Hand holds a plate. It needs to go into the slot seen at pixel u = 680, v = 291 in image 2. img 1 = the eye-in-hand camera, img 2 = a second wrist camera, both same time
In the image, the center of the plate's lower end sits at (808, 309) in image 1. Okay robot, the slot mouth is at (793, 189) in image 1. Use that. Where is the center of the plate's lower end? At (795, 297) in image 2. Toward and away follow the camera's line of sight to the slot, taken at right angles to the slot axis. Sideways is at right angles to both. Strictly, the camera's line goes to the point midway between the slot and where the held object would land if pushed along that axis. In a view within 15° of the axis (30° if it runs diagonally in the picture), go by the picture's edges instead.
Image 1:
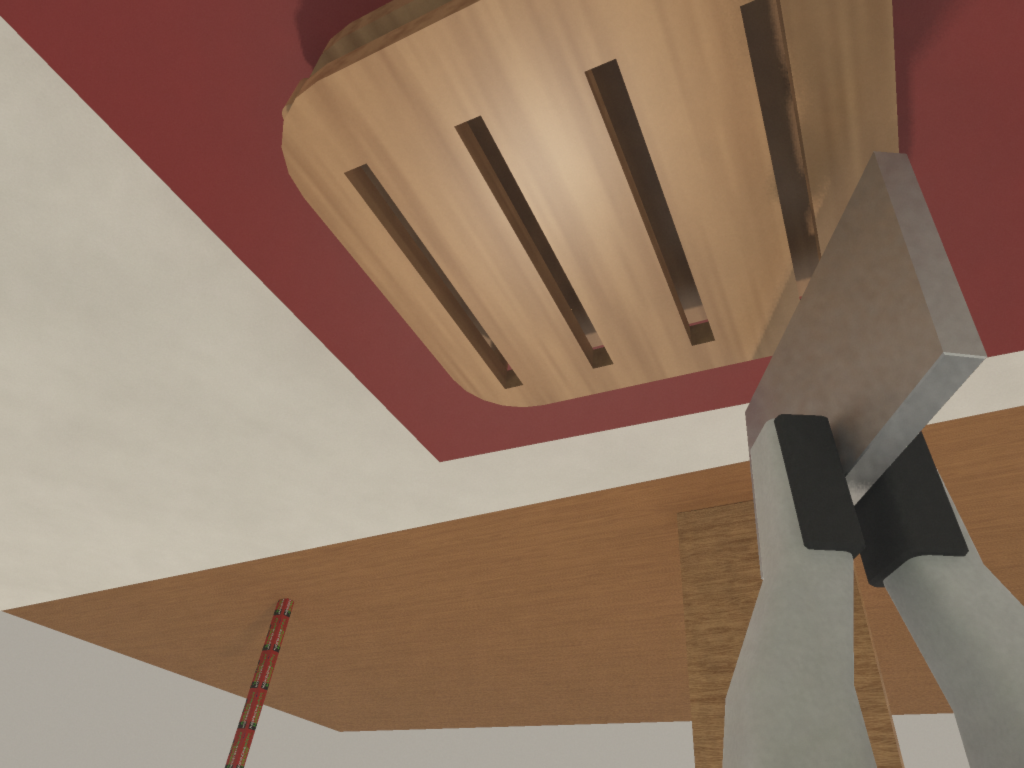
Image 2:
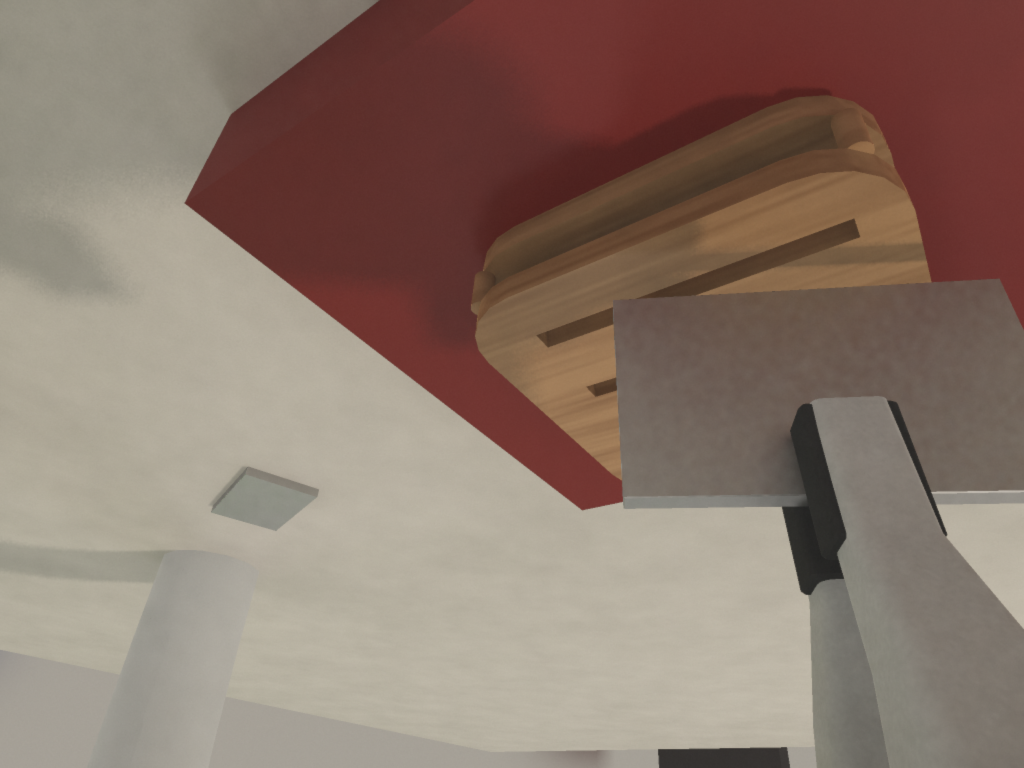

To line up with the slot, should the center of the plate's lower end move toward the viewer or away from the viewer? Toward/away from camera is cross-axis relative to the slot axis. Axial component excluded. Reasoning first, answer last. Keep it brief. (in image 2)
Image 2: leading end at (795, 297), slot at (680, 291)
Image 1: leading end at (808, 309), slot at (793, 189)
Let g be the gap along the axis, d the offset away from image 2's camera, and s the offset to the right in image 2
s ≈ 20.4 mm
In image 2 it looks 3.9 mm out along the axis: 0.74 g + 0.67 d - 0.07 s = 3.9
In image 1 it looks -3.4 mm across the axis (right is positive): -0.96 d - 0.29 s = -3.4
Solving: g = 9.6 mm, d = -2.6 mm
=> away
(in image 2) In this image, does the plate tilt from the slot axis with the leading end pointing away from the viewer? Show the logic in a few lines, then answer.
Leading end at (795, 297)
20 mm back along its center line: (818, 390)
If it were straight, that would be at (817, 387)
The difference has a component of 3.2 px away from the viewer
At about 3.29 px/mm, that's 3.2 / 3.29 = 1.0 mm
Its rear end leans asin(1.0 / 20) = 3° that way, so its leading end points toward the viewer
=> no
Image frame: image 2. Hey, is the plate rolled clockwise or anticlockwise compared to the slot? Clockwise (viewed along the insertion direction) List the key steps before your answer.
Across its leading end, its midline runs from (612, 307) to (992, 286)
Matched to the slot, that would run from (630, 351) to (1013, 226)
So it's rolled about 26° clockwise
=> clockwise
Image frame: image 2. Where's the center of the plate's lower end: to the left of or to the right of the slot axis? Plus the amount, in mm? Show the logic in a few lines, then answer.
Leading end at (795, 297), slot at (680, 291)
Gap along the axis ≈ 9.5 mm
Pushed straight in, it lands at (786, 260)
Its miss has a component of 109.8 px to the right
Scale that way ≈ 5.39 px/mm
Offset = 109.8 / 5.39 = 20.4 mm
=> right, 20.4 mm
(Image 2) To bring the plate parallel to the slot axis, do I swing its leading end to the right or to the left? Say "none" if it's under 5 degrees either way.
none
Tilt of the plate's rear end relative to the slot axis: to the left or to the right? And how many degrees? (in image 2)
0 degrees
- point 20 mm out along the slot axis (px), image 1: (816, 265)
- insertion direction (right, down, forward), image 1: [0.09, -0.77, 0.63]
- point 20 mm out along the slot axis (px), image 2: (689, 370)
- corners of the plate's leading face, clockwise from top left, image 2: (612, 299), (999, 277), (986, 295), (612, 315)
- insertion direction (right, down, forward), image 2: [0.06, -0.82, 0.57]
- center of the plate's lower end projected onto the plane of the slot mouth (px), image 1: (799, 275)
